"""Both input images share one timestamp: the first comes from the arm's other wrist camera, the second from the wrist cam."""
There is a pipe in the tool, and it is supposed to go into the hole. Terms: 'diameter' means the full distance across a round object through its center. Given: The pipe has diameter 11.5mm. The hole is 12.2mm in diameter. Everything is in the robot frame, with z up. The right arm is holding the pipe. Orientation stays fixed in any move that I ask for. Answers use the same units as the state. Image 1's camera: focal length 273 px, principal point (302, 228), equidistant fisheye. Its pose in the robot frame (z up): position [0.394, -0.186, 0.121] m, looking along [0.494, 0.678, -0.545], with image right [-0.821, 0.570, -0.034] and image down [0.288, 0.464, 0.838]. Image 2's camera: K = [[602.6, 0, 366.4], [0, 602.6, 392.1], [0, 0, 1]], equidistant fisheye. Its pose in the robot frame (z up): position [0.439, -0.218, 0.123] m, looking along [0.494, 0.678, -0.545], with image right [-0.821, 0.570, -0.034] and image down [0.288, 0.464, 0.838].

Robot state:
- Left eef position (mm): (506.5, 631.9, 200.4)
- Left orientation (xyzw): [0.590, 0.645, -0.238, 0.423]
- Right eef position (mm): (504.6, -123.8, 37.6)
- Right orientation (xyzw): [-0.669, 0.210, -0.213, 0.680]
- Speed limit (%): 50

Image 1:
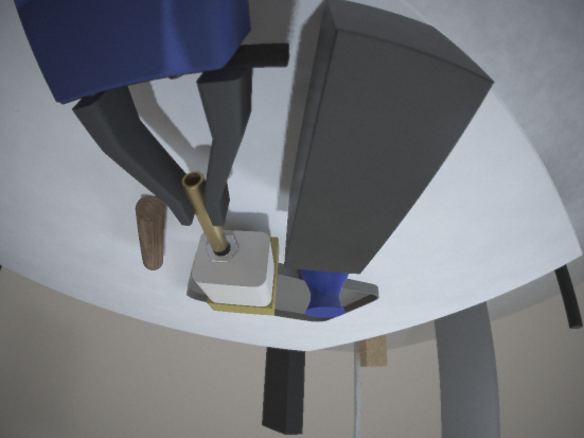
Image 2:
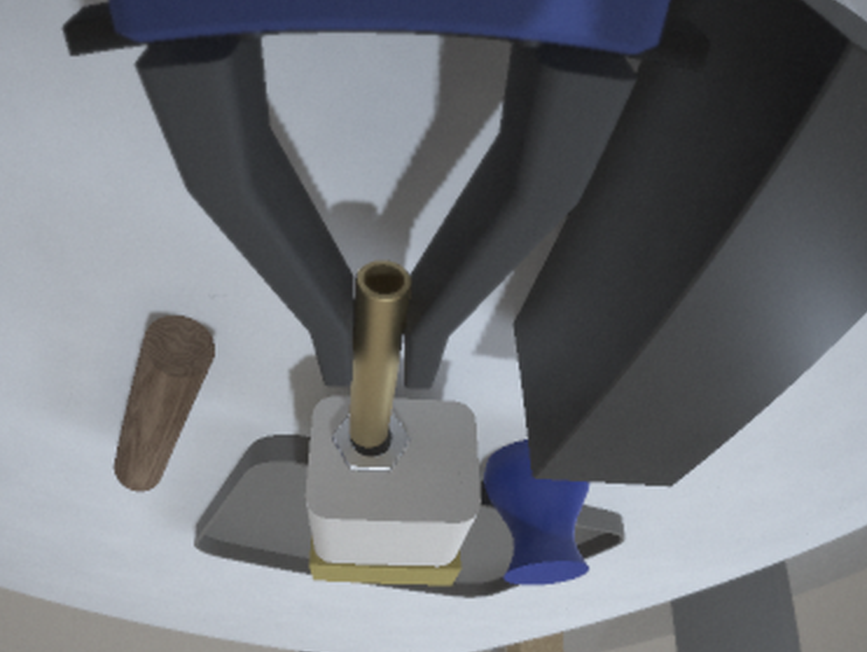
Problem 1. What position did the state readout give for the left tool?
(506.5, 631.9, 200.4)
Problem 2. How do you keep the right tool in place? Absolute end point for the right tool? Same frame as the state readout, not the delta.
(504.6, -123.8, 37.6)
